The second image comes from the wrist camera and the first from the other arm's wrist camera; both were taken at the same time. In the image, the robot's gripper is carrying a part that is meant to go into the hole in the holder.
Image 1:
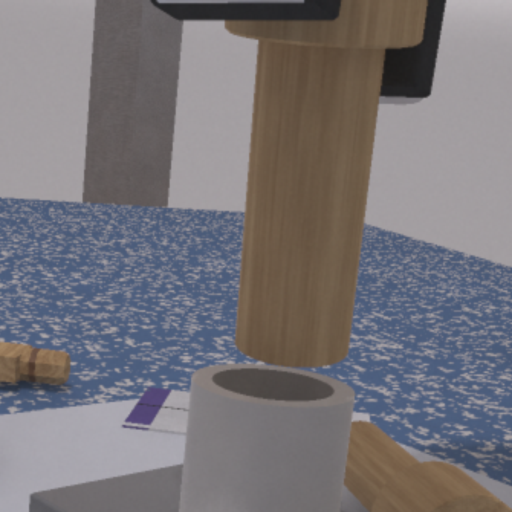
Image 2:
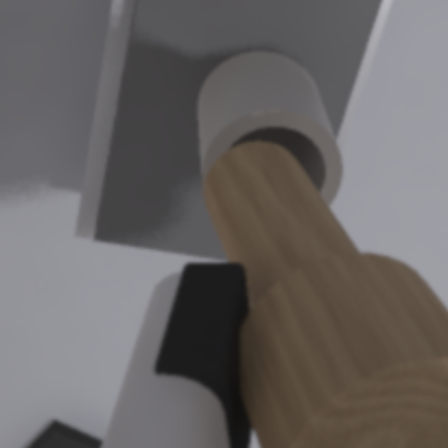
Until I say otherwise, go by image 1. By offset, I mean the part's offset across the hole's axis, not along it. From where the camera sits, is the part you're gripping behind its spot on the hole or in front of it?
Behind

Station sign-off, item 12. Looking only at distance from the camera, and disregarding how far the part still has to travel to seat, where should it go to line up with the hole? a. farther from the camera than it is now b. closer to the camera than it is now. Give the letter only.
b

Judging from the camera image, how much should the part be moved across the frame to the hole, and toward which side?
2 mm toward the left

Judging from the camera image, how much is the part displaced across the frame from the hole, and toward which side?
2 mm toward the right

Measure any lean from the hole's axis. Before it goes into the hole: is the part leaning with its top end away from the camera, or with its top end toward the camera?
toward

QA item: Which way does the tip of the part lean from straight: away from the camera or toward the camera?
The tip leans 9° away from the camera.

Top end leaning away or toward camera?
toward
